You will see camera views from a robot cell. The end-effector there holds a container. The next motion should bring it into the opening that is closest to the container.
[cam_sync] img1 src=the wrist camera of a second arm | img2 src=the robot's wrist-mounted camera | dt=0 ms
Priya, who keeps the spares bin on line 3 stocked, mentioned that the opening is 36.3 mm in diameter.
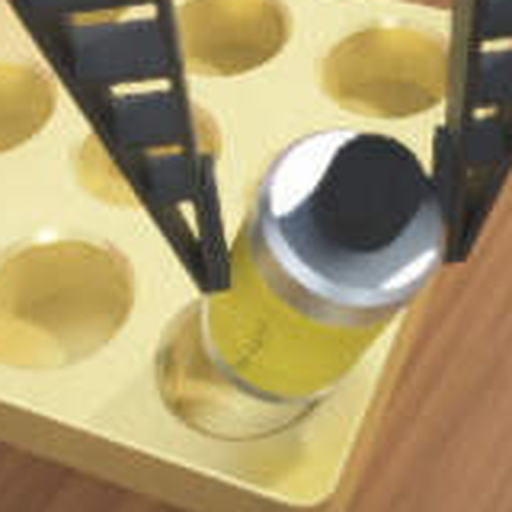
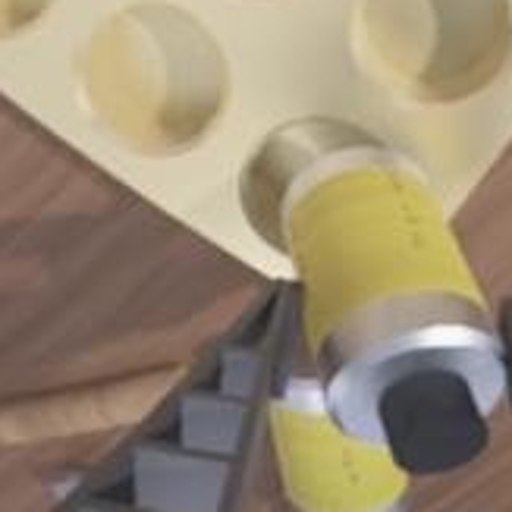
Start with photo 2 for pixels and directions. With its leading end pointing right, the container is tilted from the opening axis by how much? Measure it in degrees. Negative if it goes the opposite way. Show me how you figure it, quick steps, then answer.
Leading end at (354, 202)
50 mm back along its center line: (408, 356)
If it were straight, that would be at (341, 309)
The difference has a component of 76.7 px right
At about 5.42 px/mm, that's 76.7 / 5.42 = 14.2 mm
Its back end leans asin(14.2 / 50) = 16° that way, so its leading end points left
So: -16
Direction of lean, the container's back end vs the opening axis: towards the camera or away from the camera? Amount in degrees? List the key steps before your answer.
Leading end at (354, 202)
50 mm back along its center line: (408, 356)
If it were straight, that would be at (341, 309)
The difference has a component of 45.7 px away from the camera
At about 4.35 px/mm, that's 45.7 / 4.35 = 10.5 mm
Its back end leans asin(10.5 / 50) = 12° that way, so its leading end points towards the camera
So: Away, 12°
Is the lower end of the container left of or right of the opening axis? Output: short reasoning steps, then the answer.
Leading end at (354, 202), opening at (320, 193)
Gap along the axis ≈ 6.8 mm
Pushed straight in, it lands at (356, 190)
Its miss has a component of 34.7 px right
Scale that way ≈ 4.18 px/mm
Offset = 34.7 / 4.18 = 8.3 mm
So: Right
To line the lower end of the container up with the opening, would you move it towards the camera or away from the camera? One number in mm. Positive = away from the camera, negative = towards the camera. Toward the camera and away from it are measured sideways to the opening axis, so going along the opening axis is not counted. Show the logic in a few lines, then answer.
Photo 2: leading end at (354, 202), opening at (320, 193)
Photo 1: leading end at (277, 330), opening at (242, 358)
Let g be the gap along the axis, d the offset away from photo 2's camera, and s the offset to the right in photo 2
s ≈ 8.3 mm
In photo 2 it looks 0.2 mm out along the axis: 0.41 g + 0.91 d - 0.04 s = 0.2
In photo 1 it looks 4.7 mm out along the axis: 0.53 g - 0.84 d - 0.11 s = 4.7
Solving: g = 6.7 mm, d = -2.4 mm
So: 2.4
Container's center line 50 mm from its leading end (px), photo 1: (340, 235)
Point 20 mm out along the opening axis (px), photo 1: (234, 308)
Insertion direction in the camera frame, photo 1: [0.05, 0.66, 0.75]
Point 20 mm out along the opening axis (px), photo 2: (312, 228)
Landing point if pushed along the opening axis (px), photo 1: (279, 347)
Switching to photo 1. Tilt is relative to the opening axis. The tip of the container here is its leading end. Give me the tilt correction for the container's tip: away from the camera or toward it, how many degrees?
Toward the camera, 14°
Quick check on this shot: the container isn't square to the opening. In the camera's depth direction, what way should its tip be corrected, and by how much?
Toward the camera, 14°
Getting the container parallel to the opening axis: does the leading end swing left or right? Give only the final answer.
Right
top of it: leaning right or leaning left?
right
